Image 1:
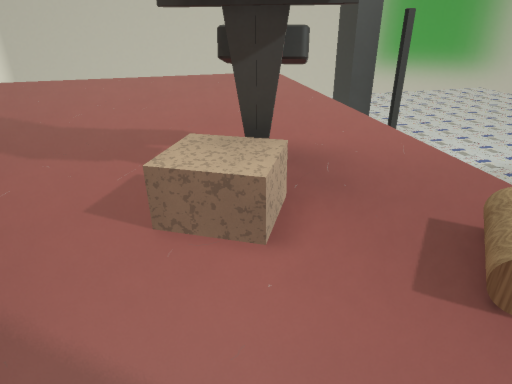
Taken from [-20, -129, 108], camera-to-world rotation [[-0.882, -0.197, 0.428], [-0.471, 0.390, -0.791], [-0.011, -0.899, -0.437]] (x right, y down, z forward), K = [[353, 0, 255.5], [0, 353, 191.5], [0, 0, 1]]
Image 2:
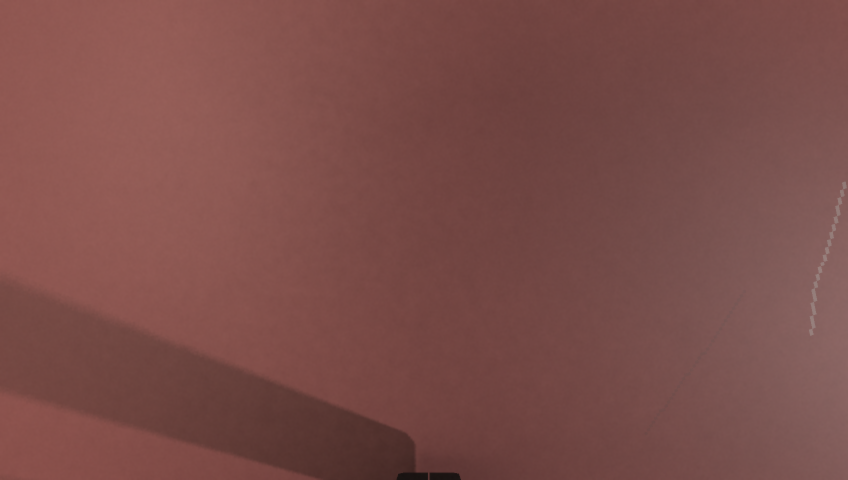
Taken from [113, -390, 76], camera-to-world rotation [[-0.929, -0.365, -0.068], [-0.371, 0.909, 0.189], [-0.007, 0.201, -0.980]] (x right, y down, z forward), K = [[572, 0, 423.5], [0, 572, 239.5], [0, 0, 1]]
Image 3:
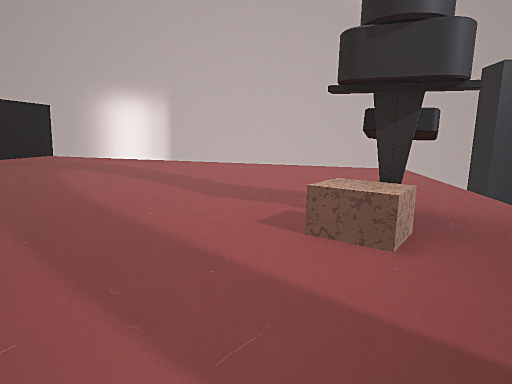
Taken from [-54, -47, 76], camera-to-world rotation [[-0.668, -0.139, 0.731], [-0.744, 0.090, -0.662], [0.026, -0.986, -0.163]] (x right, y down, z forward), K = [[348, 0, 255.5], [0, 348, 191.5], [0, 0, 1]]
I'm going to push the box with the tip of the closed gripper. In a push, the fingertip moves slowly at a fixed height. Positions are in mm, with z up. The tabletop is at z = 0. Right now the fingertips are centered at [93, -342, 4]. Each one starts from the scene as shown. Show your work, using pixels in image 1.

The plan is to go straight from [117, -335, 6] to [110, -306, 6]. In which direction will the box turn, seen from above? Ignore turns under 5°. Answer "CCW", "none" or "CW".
Center of mass: [223, 182]
Path: [225, 171] to [211, 187]
Looking along the push, its line passes 16 mm right of the center of mass.
Pushing on the right turns it counterclockwise.
Answer: CCW

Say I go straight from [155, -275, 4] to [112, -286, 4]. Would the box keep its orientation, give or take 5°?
Center of mass: [223, 182]
Path: [130, 194] to [191, 201]
The line of the push goes through the center of mass.
That leaves almost no lever to turn it.
Answer: Yes
